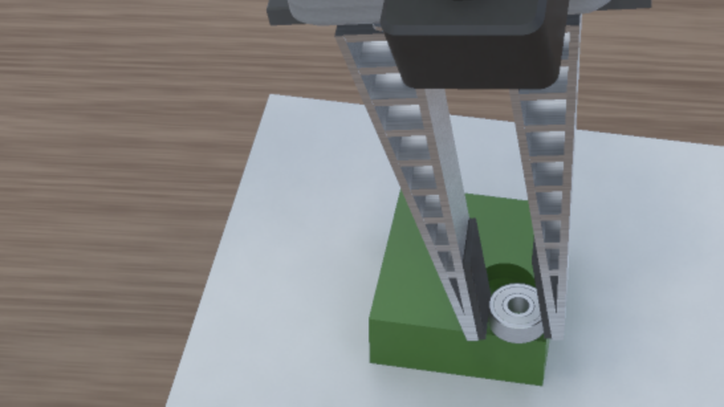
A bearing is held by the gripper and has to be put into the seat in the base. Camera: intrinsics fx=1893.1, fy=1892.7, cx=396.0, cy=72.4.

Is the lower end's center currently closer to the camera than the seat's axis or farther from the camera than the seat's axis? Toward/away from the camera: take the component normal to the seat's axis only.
closer

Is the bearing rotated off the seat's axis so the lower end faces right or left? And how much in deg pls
0°
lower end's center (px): (517,320)
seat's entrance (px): (505,285)
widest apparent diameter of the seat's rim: 60 px
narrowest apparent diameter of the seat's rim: 45 px
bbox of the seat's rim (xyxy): [475, 263, 535, 308]
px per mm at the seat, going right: 3.3
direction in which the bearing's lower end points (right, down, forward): [0.00, 0.75, 0.67]
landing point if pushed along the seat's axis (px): (516,331)
